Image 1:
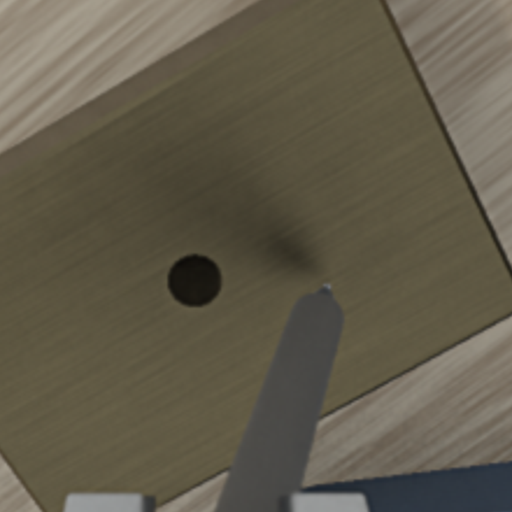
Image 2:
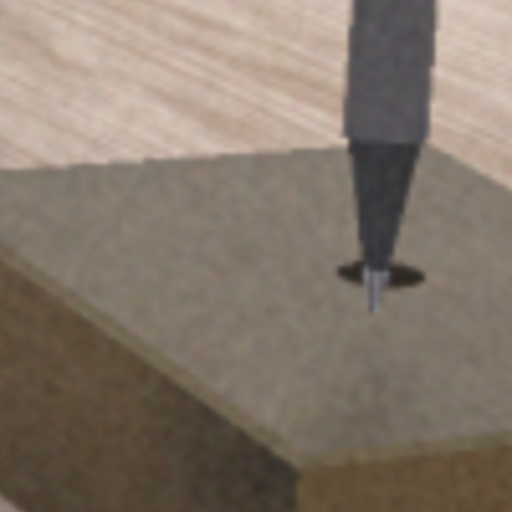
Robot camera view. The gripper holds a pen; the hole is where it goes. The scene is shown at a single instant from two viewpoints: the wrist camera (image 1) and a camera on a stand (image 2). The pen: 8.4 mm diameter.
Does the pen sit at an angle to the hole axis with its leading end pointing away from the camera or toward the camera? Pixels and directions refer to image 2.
toward

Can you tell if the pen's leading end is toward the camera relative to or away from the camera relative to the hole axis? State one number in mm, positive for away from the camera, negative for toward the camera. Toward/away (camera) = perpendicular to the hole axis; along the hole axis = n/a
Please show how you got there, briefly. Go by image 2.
Image 2: leading end at [372, 312], hole at [381, 274]
Image 1: leading end at [327, 286], hole at [194, 281]
Let g be the gap along the axis, d the offset away from image 2's camera, and s the offset to the right in image 2
s ≈ -0.5 mm
In image 2 it looks -3.8 mm out along the axis: 0.96 g + 0.29 d = -3.8
In image 1 it looks 21.4 mm across the axis (right is positive): -0.99 d + 0.14 s = 21.4
Solving: g = 2.6 mm, d = -21.7 mm
Answer: -21.7
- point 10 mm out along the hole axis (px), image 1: [198, 299]
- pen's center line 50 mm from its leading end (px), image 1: [290, 400]
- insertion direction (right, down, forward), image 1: [-0.11, -0.43, 0.90]
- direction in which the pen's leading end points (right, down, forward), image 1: [0.13, -0.43, 0.89]
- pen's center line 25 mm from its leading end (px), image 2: [391, 56]
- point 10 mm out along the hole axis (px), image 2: [388, 180]
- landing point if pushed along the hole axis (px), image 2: [370, 339]
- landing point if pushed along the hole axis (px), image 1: [325, 281]

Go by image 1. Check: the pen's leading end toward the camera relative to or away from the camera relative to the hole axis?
away

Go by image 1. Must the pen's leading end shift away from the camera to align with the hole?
no

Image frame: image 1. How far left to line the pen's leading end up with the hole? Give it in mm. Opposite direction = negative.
20.5

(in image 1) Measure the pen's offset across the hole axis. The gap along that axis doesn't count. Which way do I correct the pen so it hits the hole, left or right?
left
